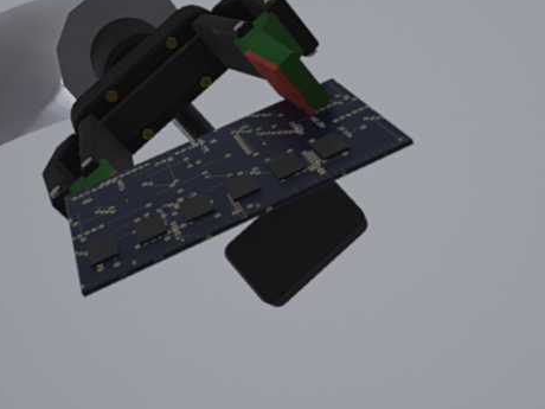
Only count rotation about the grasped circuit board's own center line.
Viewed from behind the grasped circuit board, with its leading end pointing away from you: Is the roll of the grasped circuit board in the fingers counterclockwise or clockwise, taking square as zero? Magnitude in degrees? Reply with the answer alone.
Counterclockwise, 18 degrees

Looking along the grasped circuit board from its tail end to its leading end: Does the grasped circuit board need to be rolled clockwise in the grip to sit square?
Yes

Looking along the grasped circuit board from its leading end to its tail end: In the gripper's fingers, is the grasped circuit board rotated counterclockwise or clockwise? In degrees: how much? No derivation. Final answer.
Clockwise, 18 degrees

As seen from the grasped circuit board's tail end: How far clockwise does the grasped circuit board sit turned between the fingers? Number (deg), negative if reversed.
-18
